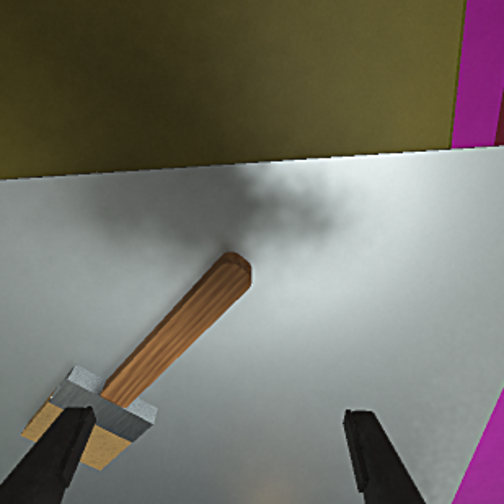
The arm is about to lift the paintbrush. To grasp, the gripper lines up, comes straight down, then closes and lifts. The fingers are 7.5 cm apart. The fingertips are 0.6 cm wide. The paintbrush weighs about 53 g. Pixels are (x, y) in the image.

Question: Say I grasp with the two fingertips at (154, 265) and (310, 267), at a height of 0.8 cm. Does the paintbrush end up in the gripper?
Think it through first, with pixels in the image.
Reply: Way in: clear.
The fingers overlap it by 0.4 cm from their tips.
They meet a corner or a slope.
That's too steep for friction to hold.
Answer: No.
